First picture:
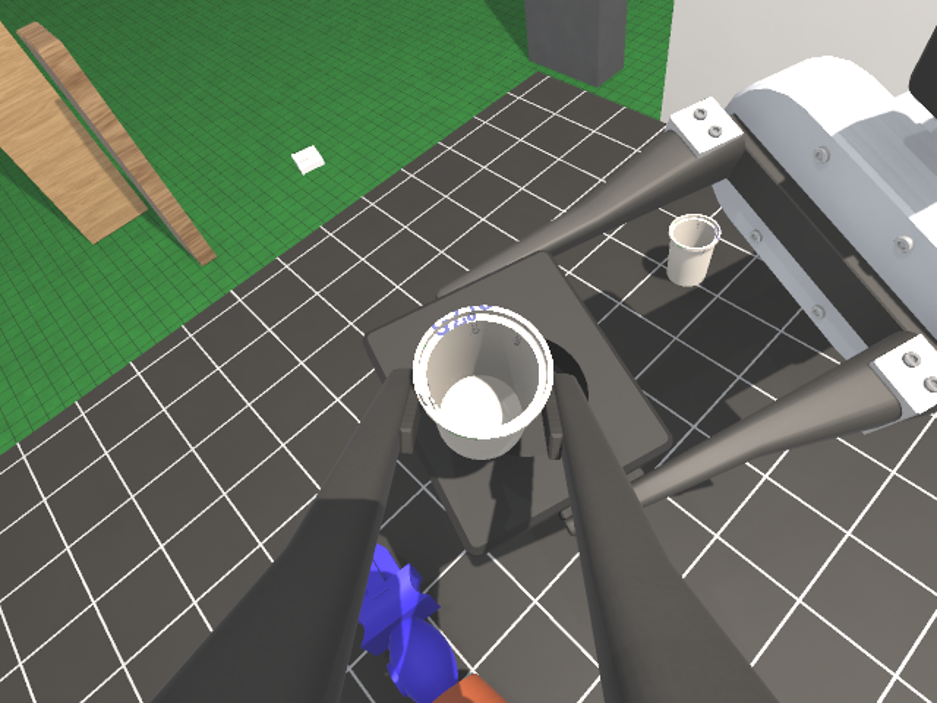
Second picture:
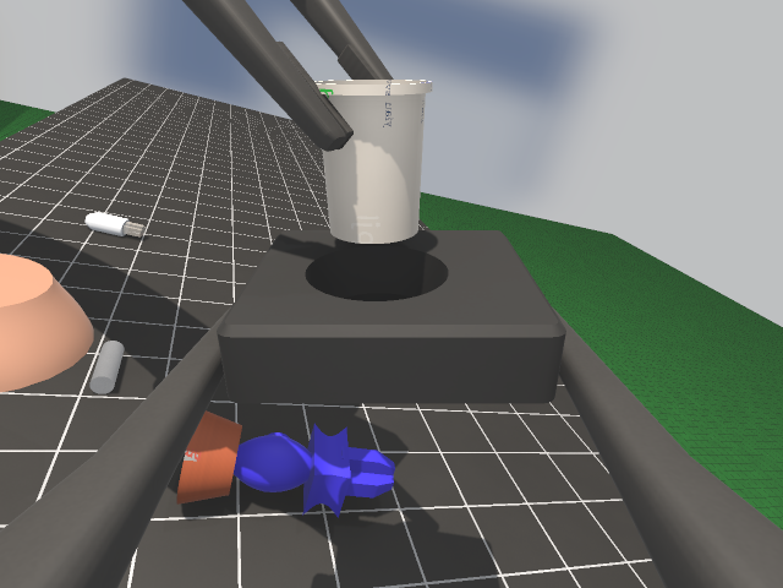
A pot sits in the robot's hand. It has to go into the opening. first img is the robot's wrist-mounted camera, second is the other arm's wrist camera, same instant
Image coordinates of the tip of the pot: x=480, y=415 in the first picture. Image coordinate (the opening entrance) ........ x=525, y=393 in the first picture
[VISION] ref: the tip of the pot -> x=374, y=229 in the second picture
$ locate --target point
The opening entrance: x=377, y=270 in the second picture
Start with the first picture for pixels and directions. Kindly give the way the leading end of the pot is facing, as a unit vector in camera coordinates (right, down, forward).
[0.01, 0.36, 0.93]

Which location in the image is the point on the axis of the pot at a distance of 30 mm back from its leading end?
x=482, y=376

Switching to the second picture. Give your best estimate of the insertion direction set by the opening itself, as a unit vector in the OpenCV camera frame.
[0.00, 0.90, 0.43]

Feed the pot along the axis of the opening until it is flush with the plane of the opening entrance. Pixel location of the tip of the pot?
x=374, y=249

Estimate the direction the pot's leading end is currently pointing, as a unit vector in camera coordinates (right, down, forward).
[0.00, 0.90, 0.43]

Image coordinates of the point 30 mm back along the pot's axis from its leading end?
x=371, y=103

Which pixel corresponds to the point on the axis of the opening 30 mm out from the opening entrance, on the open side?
x=375, y=137

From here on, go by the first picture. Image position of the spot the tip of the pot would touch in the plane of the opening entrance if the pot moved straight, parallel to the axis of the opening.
x=480, y=420

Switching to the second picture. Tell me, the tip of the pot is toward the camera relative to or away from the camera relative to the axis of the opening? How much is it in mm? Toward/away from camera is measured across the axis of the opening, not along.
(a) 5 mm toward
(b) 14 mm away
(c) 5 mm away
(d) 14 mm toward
b

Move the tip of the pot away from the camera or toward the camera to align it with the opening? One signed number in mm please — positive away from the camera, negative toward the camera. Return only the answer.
-14

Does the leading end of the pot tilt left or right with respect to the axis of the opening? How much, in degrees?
0°

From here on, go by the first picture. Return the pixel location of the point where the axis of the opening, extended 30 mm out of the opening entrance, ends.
x=535, y=352

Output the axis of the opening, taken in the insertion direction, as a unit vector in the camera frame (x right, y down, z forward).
[0.01, 0.36, 0.93]
